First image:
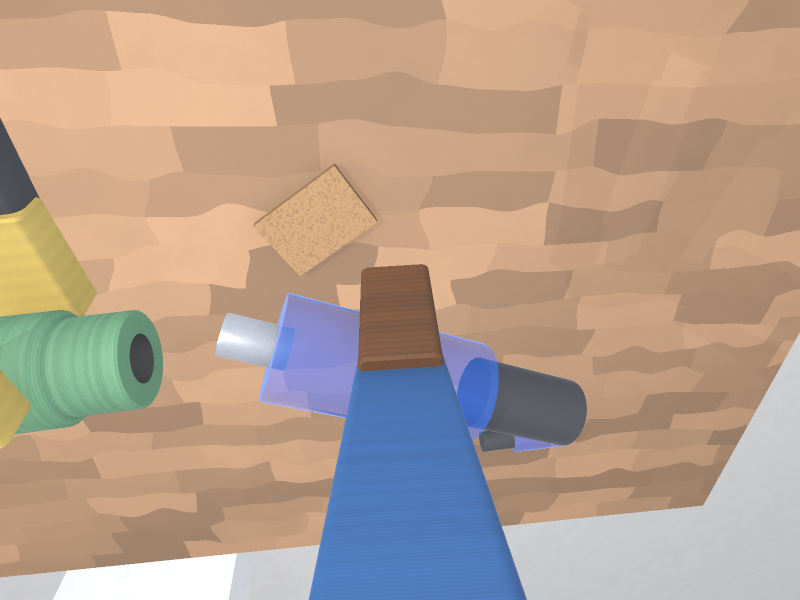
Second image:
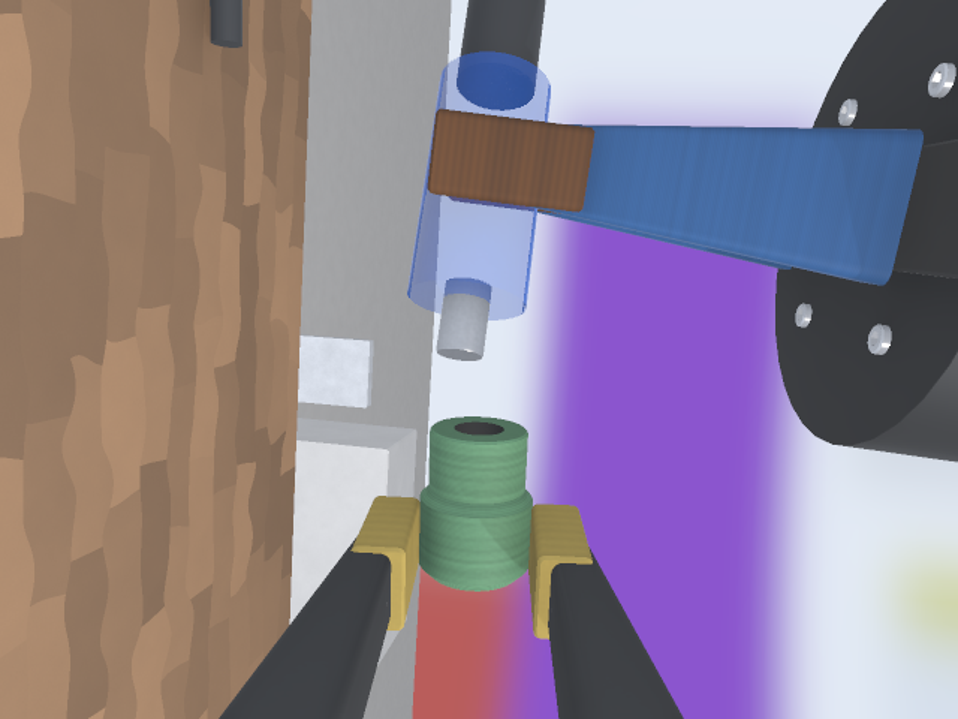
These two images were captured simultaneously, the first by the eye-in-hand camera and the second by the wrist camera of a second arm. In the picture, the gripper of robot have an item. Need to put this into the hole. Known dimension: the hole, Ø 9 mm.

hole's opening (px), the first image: (142, 358)
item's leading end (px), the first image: (221, 334)
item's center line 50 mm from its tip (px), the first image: (458, 388)
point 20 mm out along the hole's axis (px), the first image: (255, 344)
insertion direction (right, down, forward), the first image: [-0.99, 0.12, -0.08]
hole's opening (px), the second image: (479, 428)
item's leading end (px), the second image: (459, 355)
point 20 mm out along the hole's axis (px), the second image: (483, 317)
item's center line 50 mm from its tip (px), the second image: (493, 103)
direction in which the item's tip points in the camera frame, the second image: [-0.13, 0.97, -0.23]
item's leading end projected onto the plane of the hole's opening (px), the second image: (456, 427)
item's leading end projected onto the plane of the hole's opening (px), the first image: (148, 342)

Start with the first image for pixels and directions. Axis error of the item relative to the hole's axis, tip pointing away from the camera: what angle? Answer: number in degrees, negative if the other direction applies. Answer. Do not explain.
-13

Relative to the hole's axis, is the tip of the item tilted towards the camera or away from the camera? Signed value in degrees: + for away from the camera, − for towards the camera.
-13

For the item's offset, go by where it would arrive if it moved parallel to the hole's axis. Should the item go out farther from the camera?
No

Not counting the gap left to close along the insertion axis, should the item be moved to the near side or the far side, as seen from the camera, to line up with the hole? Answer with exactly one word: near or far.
near

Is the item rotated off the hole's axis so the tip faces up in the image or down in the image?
up

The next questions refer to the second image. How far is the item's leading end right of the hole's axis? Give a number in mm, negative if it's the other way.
-4.0

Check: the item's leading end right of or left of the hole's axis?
left
